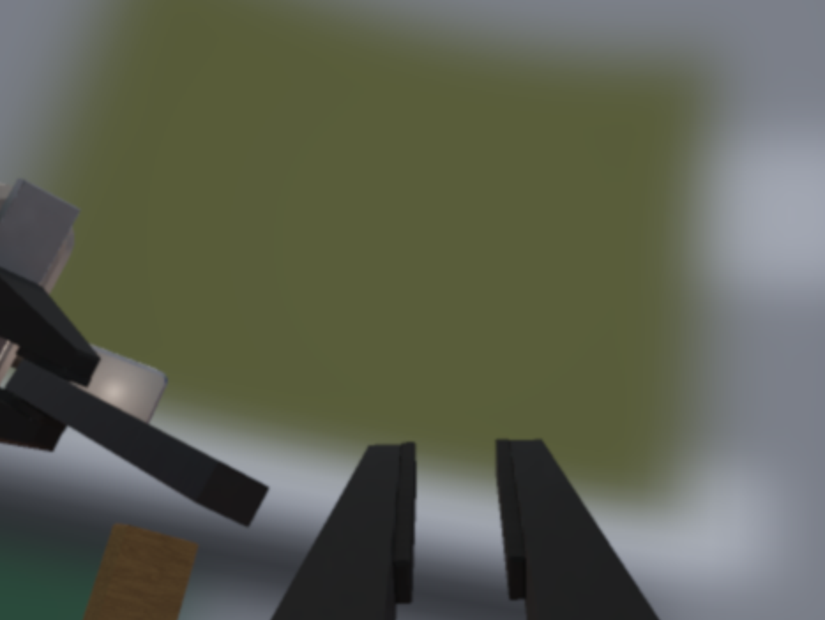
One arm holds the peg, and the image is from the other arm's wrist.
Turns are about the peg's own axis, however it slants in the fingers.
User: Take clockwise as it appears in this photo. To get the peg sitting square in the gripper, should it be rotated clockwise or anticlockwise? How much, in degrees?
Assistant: Anticlockwise, 6°

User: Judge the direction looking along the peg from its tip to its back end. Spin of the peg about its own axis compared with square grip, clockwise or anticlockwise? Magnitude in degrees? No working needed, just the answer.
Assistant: Clockwise, 6°
